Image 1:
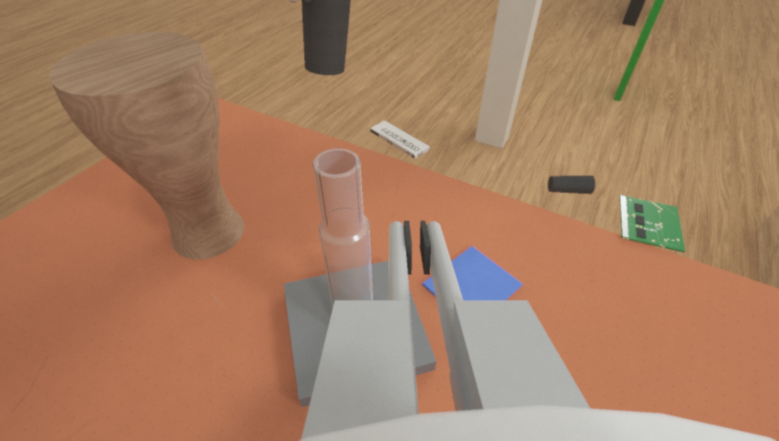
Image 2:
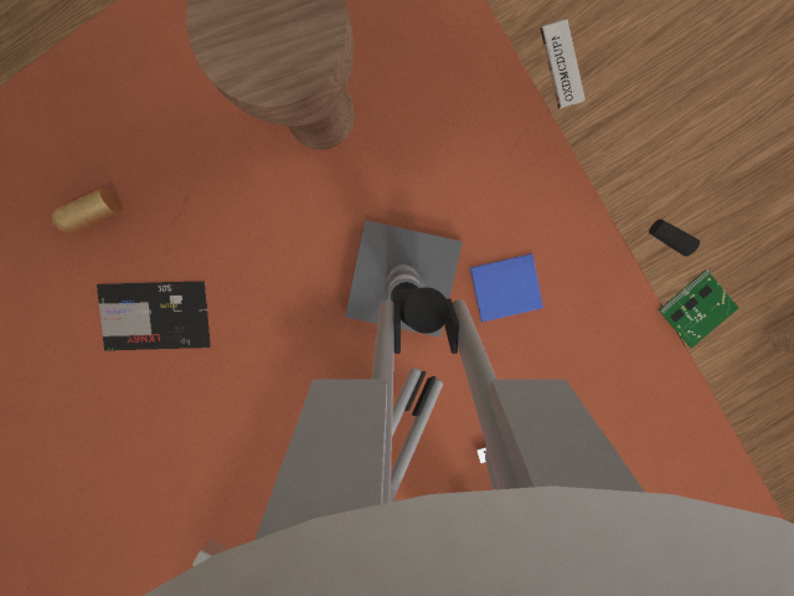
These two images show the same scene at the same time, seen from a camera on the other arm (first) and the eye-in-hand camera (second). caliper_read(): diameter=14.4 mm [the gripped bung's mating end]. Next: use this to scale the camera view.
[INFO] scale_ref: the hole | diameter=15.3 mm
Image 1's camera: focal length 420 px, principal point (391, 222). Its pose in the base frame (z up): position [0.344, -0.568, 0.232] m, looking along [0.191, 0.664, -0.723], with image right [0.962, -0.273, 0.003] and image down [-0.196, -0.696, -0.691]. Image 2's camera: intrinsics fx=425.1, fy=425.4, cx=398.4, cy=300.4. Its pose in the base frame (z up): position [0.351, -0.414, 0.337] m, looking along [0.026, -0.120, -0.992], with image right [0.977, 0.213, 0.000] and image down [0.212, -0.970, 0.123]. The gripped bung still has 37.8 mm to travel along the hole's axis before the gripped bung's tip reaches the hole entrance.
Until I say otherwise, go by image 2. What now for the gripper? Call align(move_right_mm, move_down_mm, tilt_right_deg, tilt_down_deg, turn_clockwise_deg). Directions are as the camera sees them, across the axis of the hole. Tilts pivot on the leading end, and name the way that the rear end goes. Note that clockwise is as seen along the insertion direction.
align(-0.1, 1.3, -10, 4, 0)
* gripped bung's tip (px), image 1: (324, 68)
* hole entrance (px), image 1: (336, 161)
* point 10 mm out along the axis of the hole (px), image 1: (334, 140)
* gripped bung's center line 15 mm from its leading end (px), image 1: (325, 19)
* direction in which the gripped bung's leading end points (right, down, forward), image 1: [-0.12, 0.79, 0.61]
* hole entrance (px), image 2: (405, 297)
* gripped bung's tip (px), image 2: (407, 305)
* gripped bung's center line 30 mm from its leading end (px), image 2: (424, 310)
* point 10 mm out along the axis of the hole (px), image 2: (406, 299)
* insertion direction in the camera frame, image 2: [0.00, -0.12, 0.99]
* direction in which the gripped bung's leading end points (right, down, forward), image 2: [-0.17, -0.04, 0.98]
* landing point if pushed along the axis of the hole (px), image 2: (406, 294)
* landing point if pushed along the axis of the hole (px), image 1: (335, 160)
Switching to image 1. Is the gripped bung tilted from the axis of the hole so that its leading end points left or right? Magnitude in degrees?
left, 8 deg
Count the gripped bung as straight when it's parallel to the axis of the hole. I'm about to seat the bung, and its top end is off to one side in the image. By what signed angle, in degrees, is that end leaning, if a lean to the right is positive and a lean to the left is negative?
8°
